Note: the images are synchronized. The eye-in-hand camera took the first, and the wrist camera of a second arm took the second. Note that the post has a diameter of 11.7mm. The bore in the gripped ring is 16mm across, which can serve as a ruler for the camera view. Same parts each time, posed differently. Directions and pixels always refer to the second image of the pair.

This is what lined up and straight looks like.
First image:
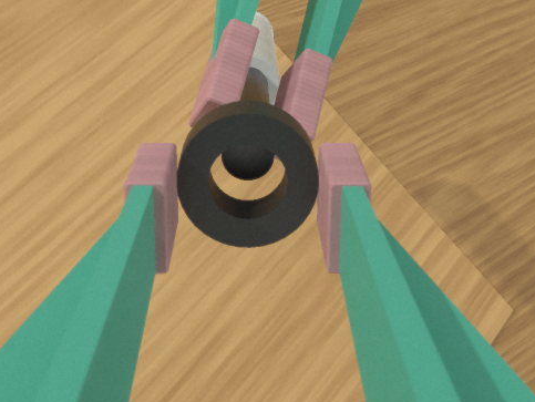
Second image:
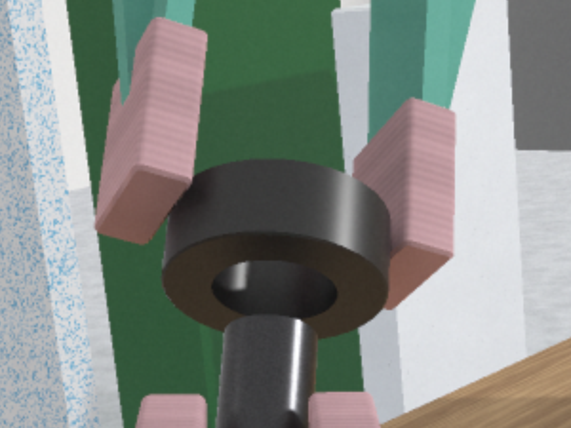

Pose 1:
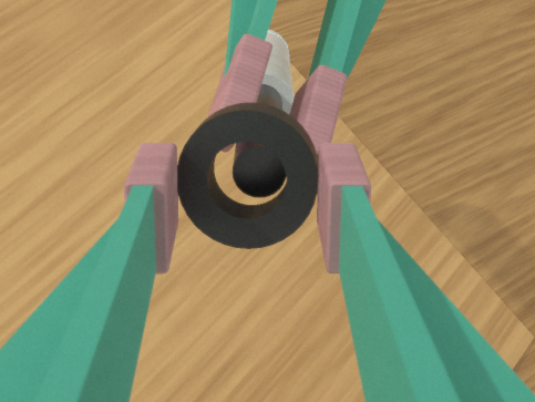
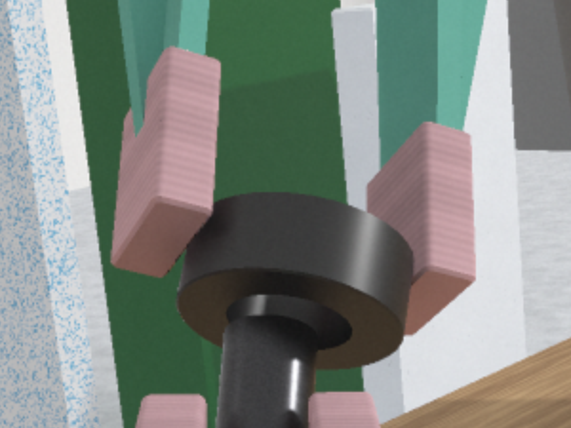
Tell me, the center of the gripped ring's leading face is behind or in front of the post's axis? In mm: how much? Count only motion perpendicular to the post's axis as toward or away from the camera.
in front, 0.6 mm

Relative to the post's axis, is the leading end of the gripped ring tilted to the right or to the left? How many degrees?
left, 5°
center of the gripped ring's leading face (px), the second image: (288, 323)

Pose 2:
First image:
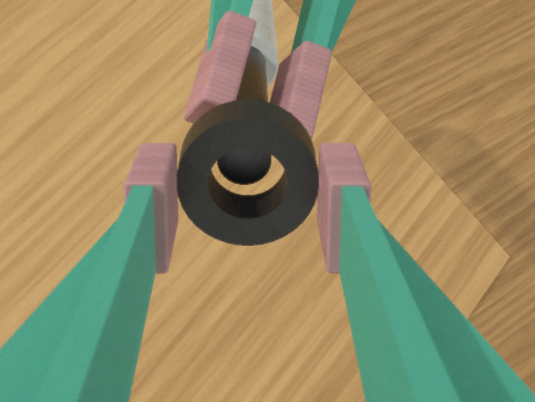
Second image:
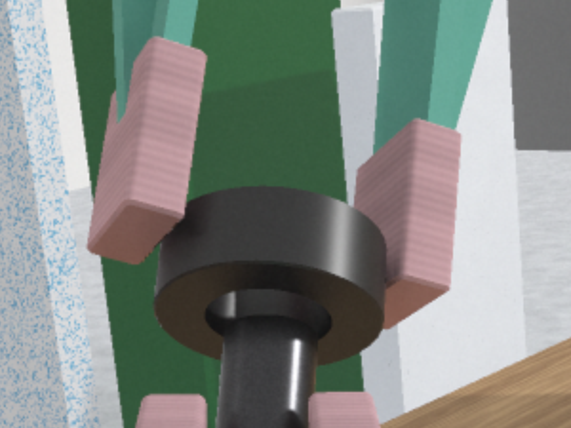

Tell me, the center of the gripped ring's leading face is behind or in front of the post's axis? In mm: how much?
in front, 0.9 mm

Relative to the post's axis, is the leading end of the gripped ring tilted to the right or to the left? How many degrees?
0°
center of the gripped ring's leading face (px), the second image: (268, 319)

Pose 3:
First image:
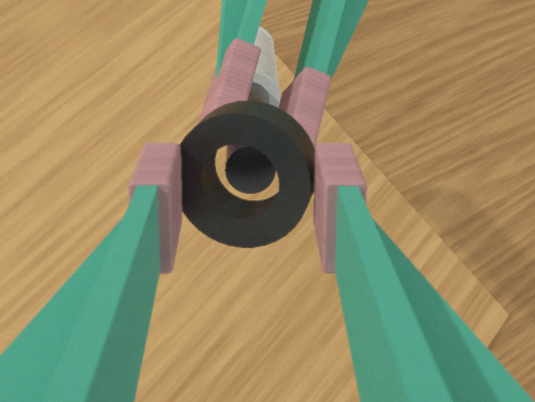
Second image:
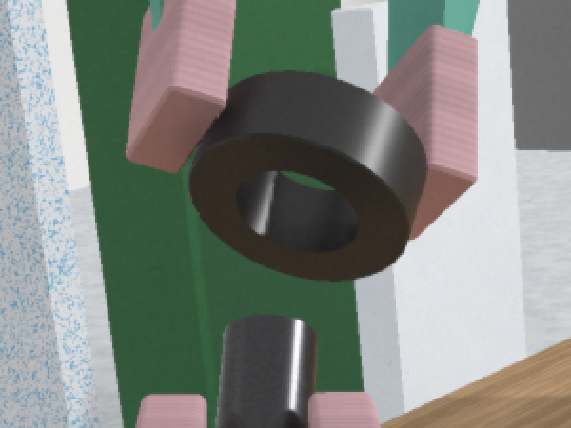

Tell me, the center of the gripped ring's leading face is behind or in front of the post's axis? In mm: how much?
in front, 5.8 mm

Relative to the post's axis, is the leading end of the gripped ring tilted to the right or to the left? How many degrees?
left, 12°
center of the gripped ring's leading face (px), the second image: (296, 213)

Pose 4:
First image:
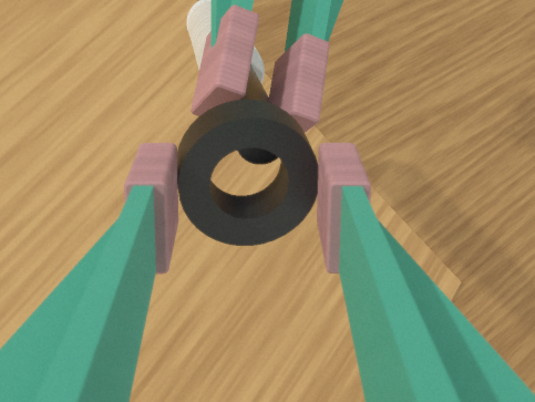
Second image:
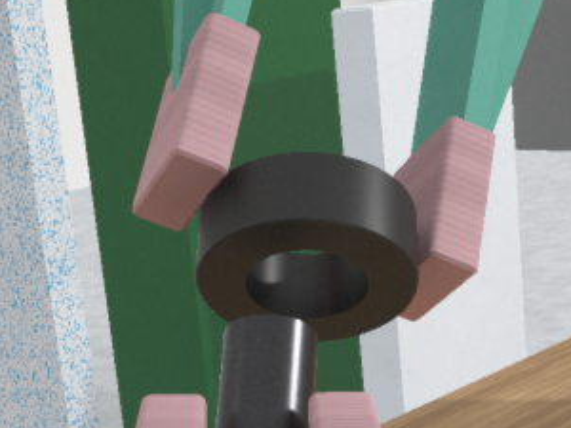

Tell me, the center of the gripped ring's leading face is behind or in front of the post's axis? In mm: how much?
behind, 3.4 mm

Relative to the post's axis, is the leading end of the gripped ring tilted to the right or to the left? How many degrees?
right, 2°
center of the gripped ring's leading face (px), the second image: (306, 285)

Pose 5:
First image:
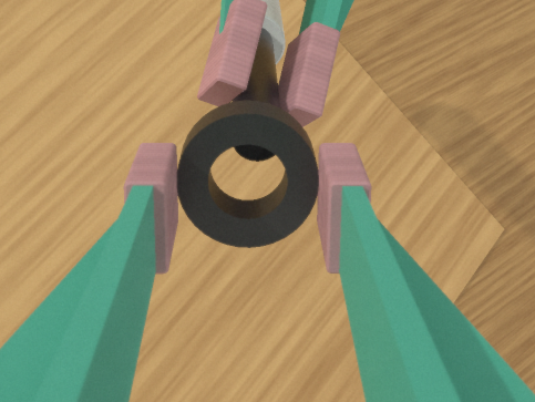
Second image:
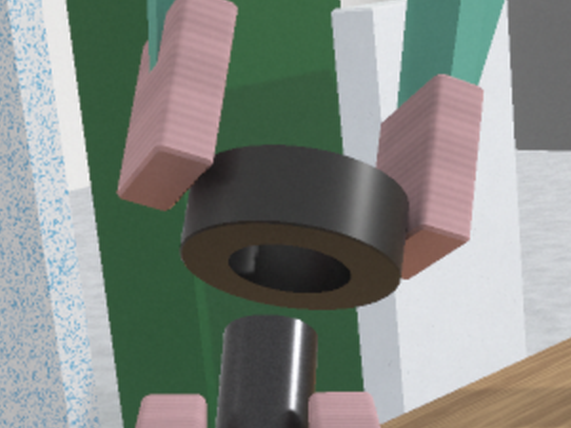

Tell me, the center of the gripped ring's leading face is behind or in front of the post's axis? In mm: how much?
behind, 2.0 mm

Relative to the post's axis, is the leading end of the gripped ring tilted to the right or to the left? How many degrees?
left, 4°
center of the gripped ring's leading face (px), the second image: (289, 269)
